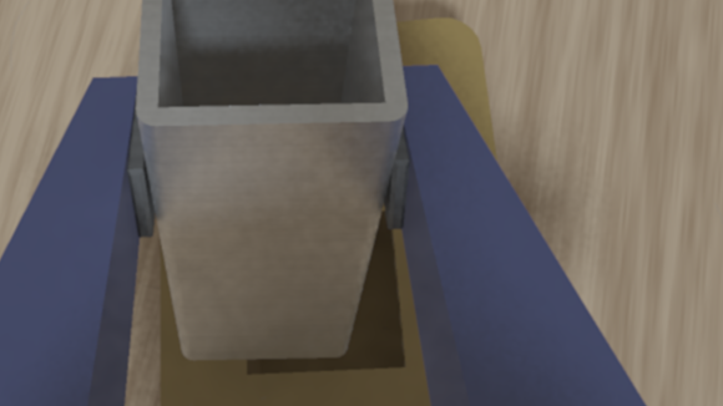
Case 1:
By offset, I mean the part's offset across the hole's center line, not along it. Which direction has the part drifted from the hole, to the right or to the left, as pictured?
It has drifted to the left.
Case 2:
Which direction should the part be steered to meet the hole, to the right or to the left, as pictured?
It should be steered to the right.
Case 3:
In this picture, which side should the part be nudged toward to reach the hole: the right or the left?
It should be nudged toward the right.
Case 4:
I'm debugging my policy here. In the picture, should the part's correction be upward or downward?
Downward
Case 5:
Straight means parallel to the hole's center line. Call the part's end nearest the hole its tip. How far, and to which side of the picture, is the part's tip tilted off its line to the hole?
8.0° to the left
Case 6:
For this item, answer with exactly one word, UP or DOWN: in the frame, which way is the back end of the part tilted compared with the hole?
UP
